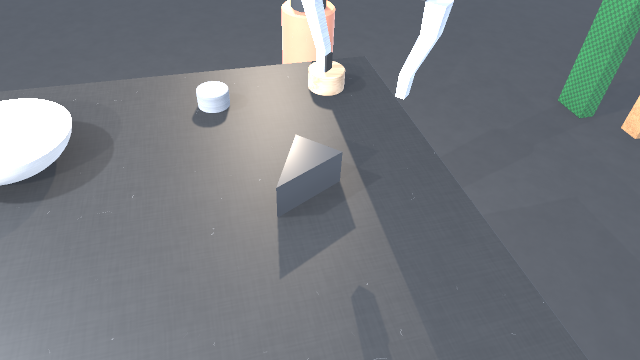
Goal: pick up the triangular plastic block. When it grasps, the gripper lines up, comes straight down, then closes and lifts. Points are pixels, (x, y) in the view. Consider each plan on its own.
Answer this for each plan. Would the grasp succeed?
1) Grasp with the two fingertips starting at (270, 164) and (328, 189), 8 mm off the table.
Yes.
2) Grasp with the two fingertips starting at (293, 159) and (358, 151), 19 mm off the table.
No.
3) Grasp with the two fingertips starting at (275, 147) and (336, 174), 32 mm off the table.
Yes.
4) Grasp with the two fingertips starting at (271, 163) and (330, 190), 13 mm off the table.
Yes.
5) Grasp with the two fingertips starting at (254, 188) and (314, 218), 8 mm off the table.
Yes.
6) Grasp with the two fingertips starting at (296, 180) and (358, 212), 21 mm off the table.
No.
